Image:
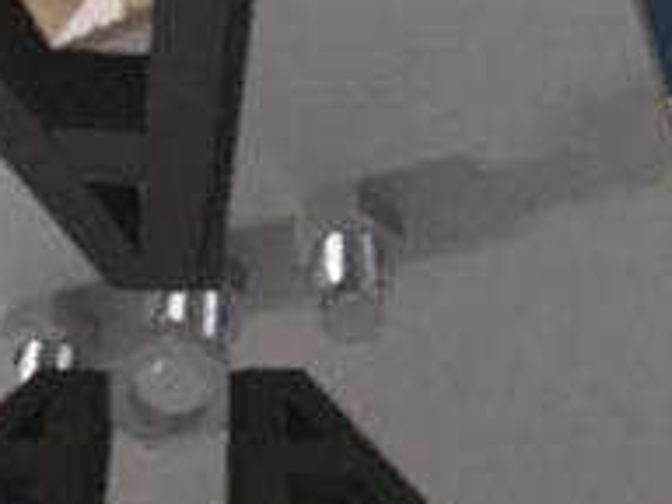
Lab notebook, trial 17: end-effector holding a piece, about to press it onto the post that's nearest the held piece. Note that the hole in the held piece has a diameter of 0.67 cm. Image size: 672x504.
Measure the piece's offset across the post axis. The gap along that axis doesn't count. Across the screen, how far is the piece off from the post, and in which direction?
1.1 mm to the left
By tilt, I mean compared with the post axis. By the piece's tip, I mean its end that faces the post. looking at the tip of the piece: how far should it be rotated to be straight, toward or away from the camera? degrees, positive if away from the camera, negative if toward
-20°
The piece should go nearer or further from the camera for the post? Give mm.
Further, 4.4 mm.
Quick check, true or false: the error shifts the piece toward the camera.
True
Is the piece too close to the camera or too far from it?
Too close
